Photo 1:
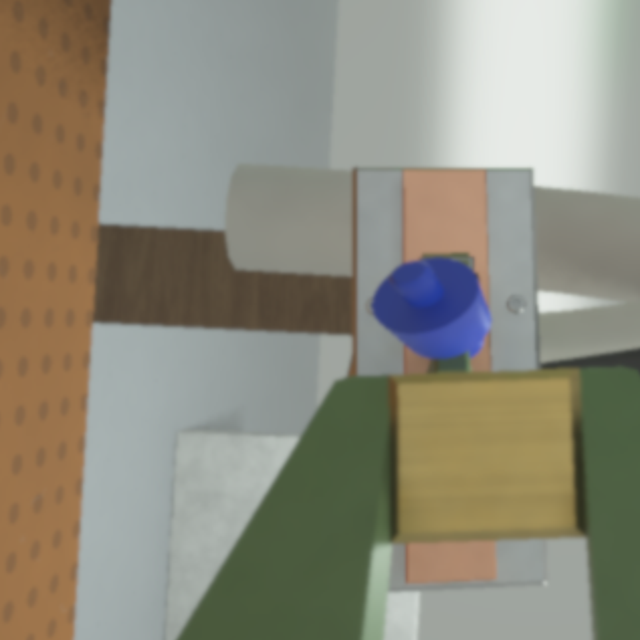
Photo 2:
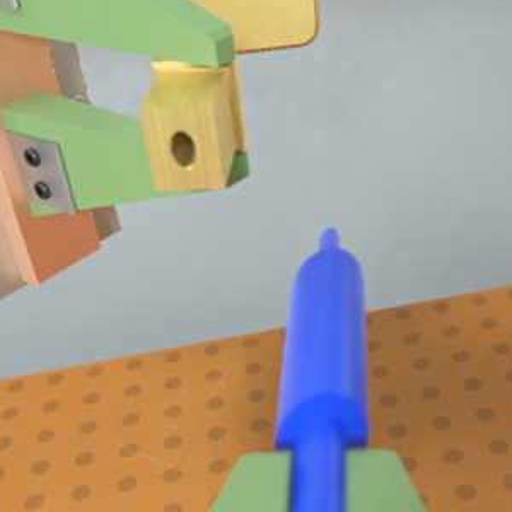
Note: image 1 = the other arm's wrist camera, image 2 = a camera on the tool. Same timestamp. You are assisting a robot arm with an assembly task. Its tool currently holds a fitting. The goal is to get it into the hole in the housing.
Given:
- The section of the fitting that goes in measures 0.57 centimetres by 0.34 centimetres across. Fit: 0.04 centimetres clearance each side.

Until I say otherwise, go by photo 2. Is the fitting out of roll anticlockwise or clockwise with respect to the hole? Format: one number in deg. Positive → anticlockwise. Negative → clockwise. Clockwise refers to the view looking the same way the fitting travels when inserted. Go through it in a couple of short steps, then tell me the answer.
Across its tip, its midline runs from [321, 237] to [336, 240]
Matched to the hole, that would run from [321, 239] to [336, 238]
So it's rolled about 16° clockwise
=> -16
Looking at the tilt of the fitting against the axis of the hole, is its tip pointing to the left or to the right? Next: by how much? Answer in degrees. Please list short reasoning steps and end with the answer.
Tip at [329, 238]
50 mm back along its center line: [320, 447]
If it were straight, that would be at [320, 447]
The difference has a component of 0.0 px to the left
At about 8.37 px/mm, that's 0.0 / 8.37 = 0.0 mm
Its tail end leans asin(0.0 / 50) = 0° that way
=> 0°
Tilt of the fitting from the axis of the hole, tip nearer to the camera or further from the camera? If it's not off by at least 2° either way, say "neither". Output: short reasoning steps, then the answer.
Tip at [329, 238]
50 mm back along its center line: [320, 447]
If it were straight, that would be at [320, 447]
The difference has a component of 0.0 px further from the camera
At about 6.2 px/mm, that's 0.0 / 6.2 = 0.0 mm
Its tail end leans asin(0.0 / 50) = 0° that way
=> neither
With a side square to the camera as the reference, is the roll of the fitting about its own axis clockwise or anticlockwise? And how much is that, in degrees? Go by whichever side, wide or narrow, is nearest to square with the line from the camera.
11° clockwise
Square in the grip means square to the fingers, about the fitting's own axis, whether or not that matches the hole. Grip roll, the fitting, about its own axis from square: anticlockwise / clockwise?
Clockwise
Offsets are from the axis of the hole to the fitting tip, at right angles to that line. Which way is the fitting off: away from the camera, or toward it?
away
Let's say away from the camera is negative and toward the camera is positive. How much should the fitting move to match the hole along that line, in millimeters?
+4.3 mm
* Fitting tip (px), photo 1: [408, 272]
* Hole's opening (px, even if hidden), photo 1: [498, 457]
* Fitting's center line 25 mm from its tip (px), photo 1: [431, 304]
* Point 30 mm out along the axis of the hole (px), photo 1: [509, 458]
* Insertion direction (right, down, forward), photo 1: [-0.01, -0.17, -0.99]
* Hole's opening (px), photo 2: [183, 150]
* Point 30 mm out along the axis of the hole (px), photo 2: [148, 237]
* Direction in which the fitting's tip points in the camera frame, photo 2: [-0.01, -0.64, 0.77]
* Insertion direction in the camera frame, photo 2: [-0.01, -0.64, 0.77]
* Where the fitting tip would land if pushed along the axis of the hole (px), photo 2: [330, 209]
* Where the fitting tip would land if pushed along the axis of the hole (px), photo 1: [395, 253]
